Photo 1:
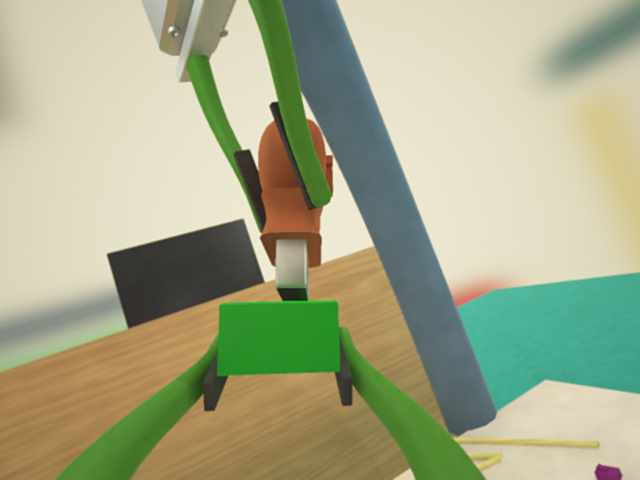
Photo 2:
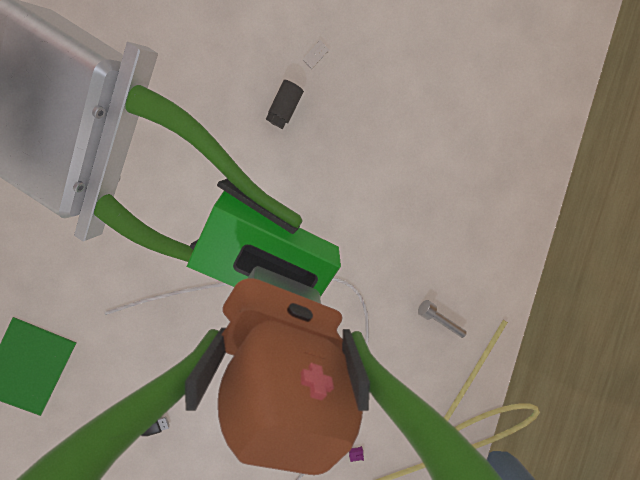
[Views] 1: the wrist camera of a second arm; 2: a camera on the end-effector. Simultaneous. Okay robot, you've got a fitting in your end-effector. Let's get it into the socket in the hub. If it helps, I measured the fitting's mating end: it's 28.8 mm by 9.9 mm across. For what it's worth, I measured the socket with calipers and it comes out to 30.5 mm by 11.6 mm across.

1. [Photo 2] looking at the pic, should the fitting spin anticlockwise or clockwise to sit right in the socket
anticlockwise
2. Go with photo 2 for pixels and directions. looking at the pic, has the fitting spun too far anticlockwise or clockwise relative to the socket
clockwise
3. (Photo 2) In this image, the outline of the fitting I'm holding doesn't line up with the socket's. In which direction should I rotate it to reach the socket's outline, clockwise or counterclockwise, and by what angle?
Counterclockwise, 3°.
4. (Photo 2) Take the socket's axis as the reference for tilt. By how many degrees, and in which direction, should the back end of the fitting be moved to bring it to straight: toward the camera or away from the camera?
3°, toward the camera
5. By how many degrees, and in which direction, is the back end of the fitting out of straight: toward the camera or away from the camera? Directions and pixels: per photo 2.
3°, away from the camera
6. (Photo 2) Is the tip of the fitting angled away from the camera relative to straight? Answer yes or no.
no
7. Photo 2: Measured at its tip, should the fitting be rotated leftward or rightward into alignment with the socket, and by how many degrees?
Rightward, 8°
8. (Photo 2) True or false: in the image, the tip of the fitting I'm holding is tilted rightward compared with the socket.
False
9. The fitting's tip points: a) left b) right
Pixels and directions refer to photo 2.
a
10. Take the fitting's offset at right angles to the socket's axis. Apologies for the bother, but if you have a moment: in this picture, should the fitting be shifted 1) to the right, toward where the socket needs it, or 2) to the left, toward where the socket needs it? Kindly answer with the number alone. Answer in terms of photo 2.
2
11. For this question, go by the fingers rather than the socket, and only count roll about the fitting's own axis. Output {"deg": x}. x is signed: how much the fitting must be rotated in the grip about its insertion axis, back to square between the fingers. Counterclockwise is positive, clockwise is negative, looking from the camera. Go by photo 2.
{"deg": 30}
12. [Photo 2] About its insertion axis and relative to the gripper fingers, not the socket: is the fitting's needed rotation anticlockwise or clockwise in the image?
anticlockwise
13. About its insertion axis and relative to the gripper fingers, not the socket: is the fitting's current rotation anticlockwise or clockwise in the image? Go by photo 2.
clockwise
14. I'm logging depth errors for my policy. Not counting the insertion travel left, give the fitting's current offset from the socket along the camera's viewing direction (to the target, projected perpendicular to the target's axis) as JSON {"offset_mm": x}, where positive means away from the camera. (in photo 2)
{"offset_mm": 4.4}
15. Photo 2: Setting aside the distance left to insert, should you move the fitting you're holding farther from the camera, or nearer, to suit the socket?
Nearer
